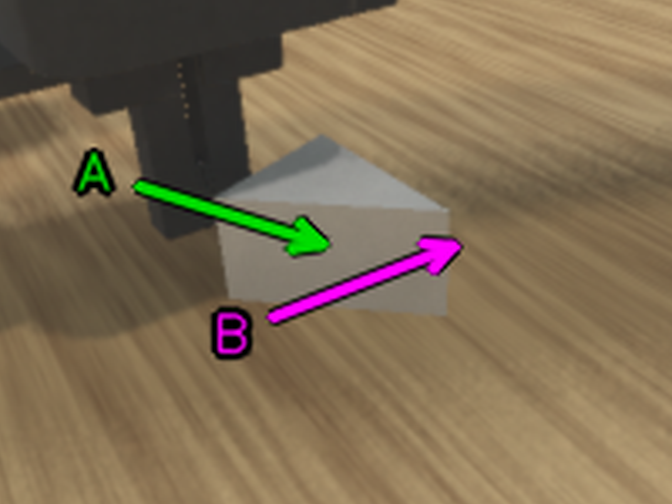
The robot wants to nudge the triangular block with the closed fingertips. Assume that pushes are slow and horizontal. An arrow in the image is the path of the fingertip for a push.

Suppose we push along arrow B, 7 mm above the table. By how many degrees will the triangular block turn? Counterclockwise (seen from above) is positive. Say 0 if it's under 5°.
38
